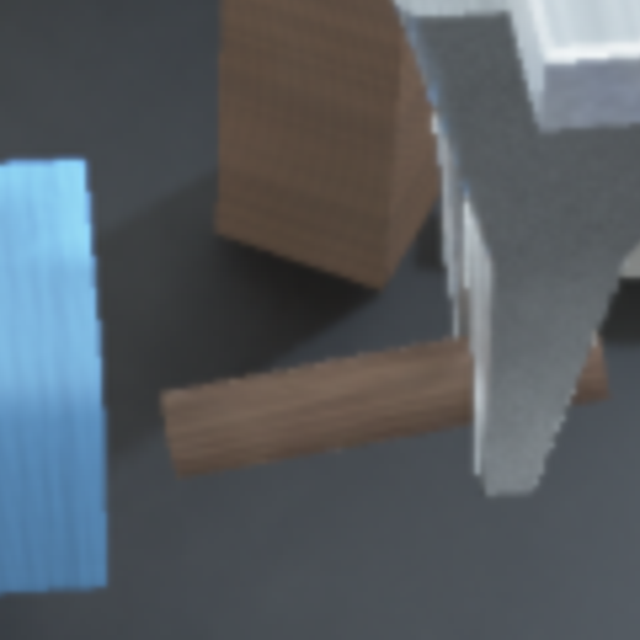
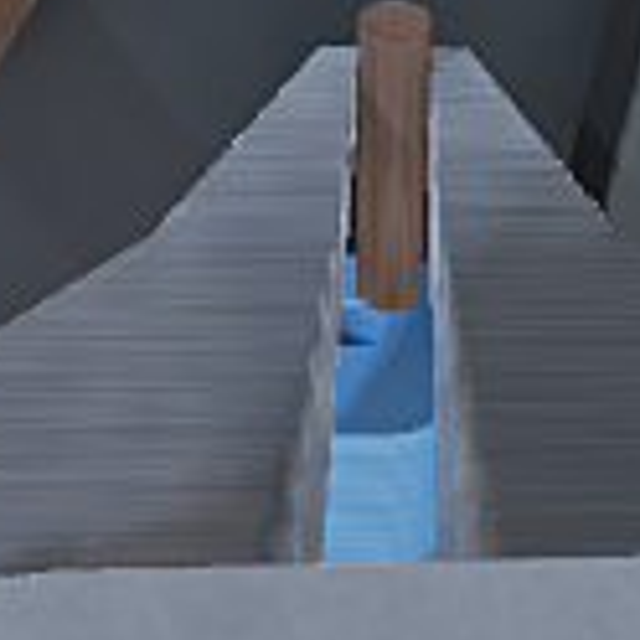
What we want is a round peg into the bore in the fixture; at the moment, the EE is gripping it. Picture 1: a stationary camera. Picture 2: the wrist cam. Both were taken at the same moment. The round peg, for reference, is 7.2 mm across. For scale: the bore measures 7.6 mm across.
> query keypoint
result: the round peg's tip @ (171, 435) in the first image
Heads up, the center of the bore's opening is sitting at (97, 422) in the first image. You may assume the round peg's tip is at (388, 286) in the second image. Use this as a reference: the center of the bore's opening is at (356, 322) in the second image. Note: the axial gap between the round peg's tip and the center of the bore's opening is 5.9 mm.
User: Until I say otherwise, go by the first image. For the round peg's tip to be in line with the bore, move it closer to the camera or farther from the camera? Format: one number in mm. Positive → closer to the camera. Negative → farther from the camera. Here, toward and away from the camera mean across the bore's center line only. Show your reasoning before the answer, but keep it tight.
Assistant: The first image: tip at (171, 435), bore at (97, 422)
The second image: tip at (388, 286), bore at (356, 322)
Let g be the gap along the axis, d the offset away from the first image's camera, and s the offset downward in the first image
s ≈ 1.4 mm
In the first image it looks 6.0 mm out along the axis: 1.0 g - 0.03 d = 6.0
In the second image it looks 3.4 mm across the axis (right is positive): -0.62 d + 0.79 s = 3.4
Solving: g = 5.9 mm, d = -3.7 mm
Answer: -3.7
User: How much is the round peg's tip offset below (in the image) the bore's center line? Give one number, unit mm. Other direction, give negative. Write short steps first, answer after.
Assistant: Tip at (171, 435), bore at (97, 422)
Gap along the axis ≈ 5.9 mm
Pushed straight in, it lands at (100, 439)
Its miss has a component of 17.3 px down in the image
Scale that way ≈ 12.08 px/mm
Offset = 17.3 / 12.08 = 1.4 mm
Answer: 1.4
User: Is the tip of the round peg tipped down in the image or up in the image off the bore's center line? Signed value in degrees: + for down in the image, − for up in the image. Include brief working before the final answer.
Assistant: Tip at (171, 435)
30 mm back along its center line: (533, 368)
If it were straight, that would be at (533, 414)
The difference has a component of 46.4 px up in the image
At about 12.25 px/mm, that's 46.4 / 12.25 = 3.8 mm
Its tail end leans asin(3.8 / 30) = 7° that way, so its tip points down in the image
Answer: 7
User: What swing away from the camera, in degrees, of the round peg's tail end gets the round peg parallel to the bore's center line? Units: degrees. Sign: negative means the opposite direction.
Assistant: 8
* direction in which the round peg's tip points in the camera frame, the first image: [-0.97, 0.19, 0.12]
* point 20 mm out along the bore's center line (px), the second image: (360, 163)
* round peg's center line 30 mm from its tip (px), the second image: (393, 65)
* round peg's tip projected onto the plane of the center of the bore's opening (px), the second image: (387, 333)
